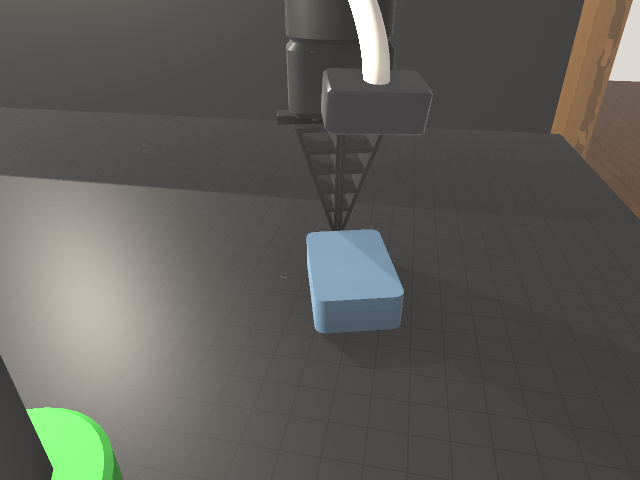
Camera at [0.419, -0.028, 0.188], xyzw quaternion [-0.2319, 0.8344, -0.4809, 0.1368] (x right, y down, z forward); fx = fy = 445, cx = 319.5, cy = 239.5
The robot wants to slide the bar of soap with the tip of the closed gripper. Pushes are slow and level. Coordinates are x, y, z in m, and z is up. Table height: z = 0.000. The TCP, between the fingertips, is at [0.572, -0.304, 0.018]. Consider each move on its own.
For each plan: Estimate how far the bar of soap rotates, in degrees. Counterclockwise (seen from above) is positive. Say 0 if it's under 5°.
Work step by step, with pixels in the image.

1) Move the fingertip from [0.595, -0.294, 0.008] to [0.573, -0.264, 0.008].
Center of mass: [349, 276]
Path: [306, 236] to [309, 260]
Looking along the push, its line passes 0.026 m right of the center of mass.
Pushing on the right turns it counterclockwise.
Answer: 10

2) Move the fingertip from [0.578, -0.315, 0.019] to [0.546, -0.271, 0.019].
Center of mass: [349, 276]
Path: [337, 219] to [346, 253]
The line of the push goes through the center of mass.
That leaves almost no lever to turn it.
Answer: 0

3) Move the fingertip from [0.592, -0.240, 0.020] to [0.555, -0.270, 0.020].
Center of mass: [349, 276]
Path: [269, 254] to [333, 249]
Looking along the push, its line passes 0.024 m left of the center of mass.
Pushing on the left turns it clockwise.
Answer: -21

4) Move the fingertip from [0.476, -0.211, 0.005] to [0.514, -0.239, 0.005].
Center of mass: [349, 276]
Path: [403, 355] to [365, 306]
Looking along the push, its line passes 0.001 m left of the center of mass.
That leaves almost no lever to turn it.
Answer: 0

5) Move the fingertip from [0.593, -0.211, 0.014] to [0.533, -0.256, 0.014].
Center of mass: [349, 276]
Path: [242, 280] to [352, 274]
Looking along the push, its line passes 0.001 m right of the center of mass.
That leaves almost no lever to turn it.
Answer: 0

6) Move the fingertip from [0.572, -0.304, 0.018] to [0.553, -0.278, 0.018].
Center of mass: [349, 276]
Path: [336, 226] to [341, 247]
Looking along the push, its line passes 0.002 m right of the center of mass.
That leaves almost no lever to turn it.
Answer: 0

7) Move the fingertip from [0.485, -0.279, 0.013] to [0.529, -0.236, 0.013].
Center of mass: [349, 276]
Path: [430, 279] to [343, 292]
Looking along the push, its line passes 0.018 m left of the center of mass.
Pushing on the left turns it clockwise.
Answer: -29

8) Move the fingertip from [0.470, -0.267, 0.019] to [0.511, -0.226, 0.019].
Center of mass: [349, 276]
Path: [448, 287] to [361, 301]
Looking along the push, its line passes 0.037 m left of the center of mass.
Pushing on the left turns it clockwise.
Answer: -30
